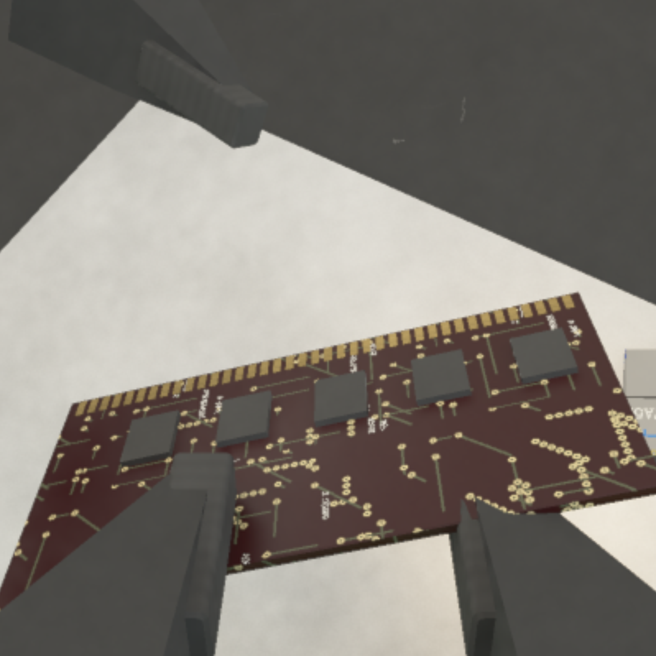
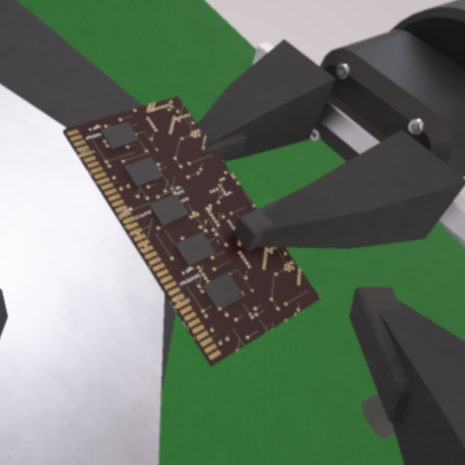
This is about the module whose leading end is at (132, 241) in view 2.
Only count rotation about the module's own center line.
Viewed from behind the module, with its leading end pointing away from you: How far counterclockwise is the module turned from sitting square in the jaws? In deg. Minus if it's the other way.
14
